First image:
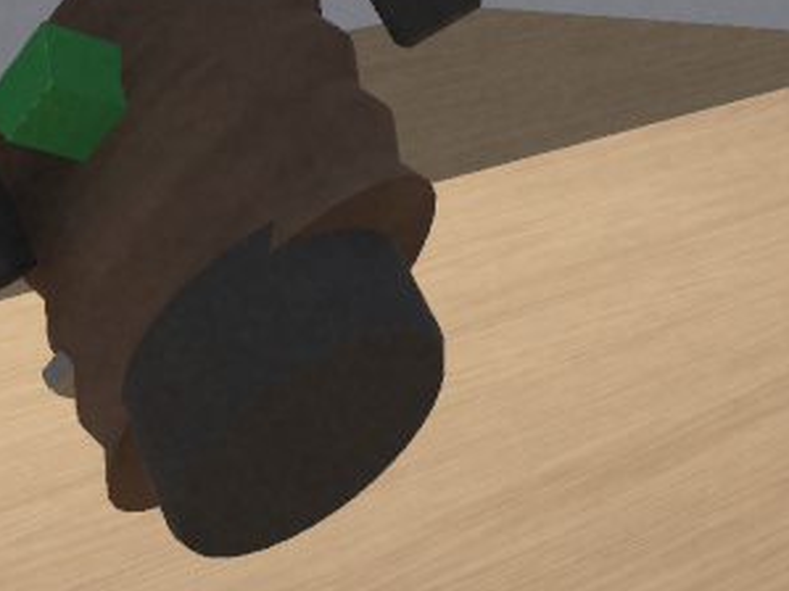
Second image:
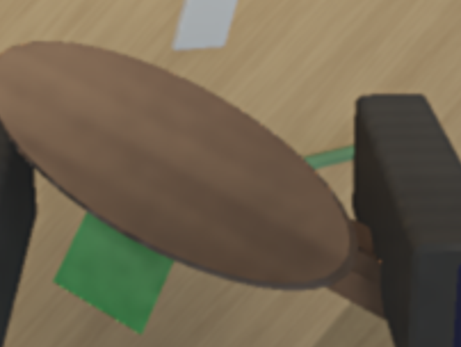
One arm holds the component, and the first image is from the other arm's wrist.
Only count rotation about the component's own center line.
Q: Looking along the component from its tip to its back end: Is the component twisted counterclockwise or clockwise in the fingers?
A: Counterclockwise
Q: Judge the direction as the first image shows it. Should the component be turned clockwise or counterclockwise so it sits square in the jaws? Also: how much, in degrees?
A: 27 degrees clockwise
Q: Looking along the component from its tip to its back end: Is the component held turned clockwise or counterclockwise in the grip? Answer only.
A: Counterclockwise
